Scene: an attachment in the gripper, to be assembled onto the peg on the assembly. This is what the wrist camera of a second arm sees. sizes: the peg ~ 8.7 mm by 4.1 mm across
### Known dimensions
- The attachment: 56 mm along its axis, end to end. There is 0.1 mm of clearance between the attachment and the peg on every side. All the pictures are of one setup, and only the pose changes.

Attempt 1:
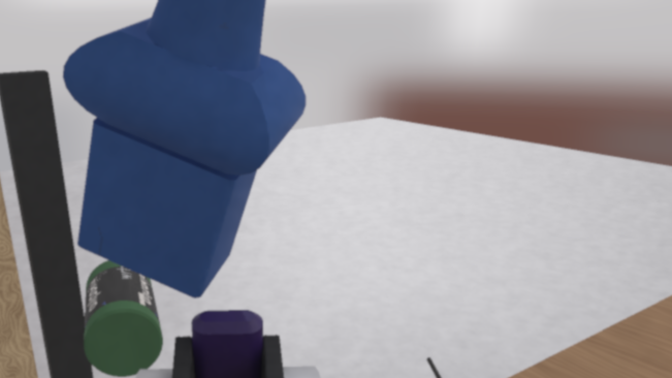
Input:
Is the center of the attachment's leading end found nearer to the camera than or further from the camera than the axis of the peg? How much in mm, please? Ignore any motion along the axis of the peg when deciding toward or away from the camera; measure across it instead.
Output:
Further, 7.1 mm

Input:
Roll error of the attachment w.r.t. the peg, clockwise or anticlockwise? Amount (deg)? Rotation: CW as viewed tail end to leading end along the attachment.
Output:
Clockwise, 20.7°

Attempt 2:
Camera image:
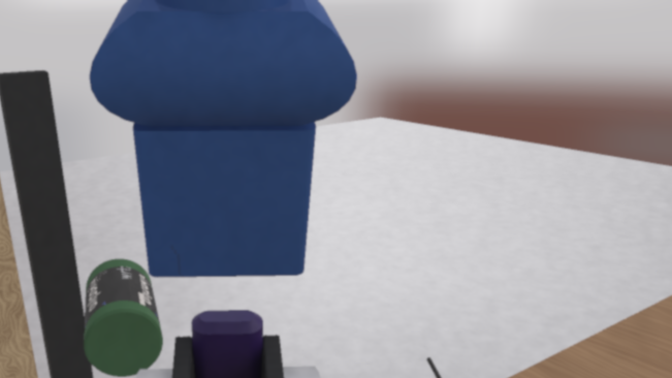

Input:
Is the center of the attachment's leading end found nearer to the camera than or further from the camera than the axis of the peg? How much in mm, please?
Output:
0.0 mm

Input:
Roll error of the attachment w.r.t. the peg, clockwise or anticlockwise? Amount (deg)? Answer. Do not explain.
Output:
0.0°

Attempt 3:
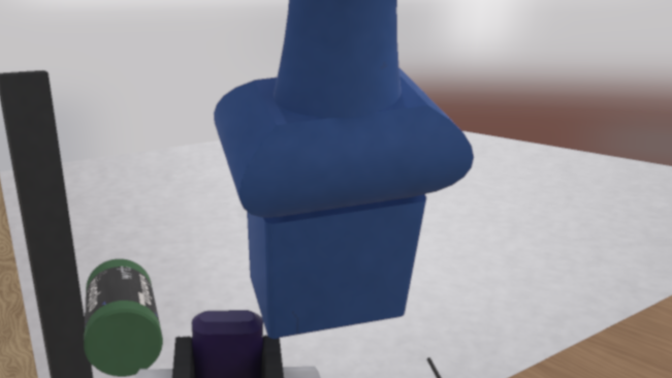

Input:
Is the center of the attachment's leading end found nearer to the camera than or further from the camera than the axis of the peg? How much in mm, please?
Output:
Further, 1.8 mm

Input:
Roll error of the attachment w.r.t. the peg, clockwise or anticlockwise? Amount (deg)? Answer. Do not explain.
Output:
Anticlockwise, 8.9°

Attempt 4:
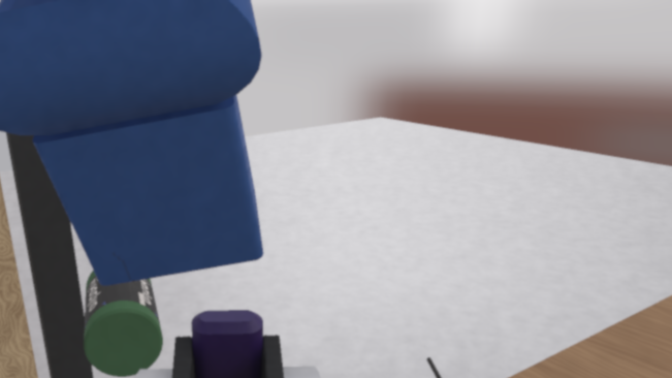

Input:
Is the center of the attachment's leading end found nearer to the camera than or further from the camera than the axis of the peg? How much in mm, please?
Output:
Nearer, 3.1 mm

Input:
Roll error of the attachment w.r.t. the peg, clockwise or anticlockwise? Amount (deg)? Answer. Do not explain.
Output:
Anticlockwise, 1.5°

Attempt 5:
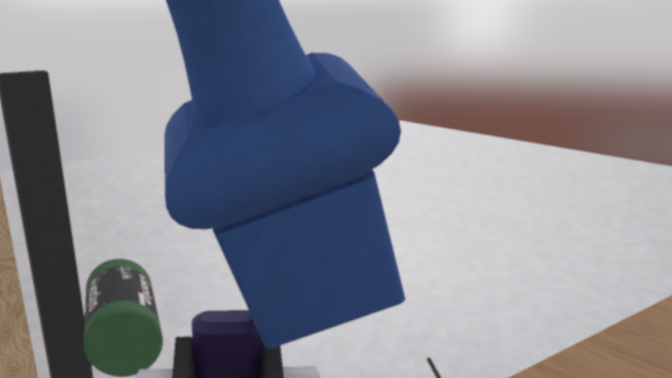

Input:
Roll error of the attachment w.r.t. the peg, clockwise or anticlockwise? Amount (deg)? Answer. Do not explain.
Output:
Anticlockwise, 5.2°
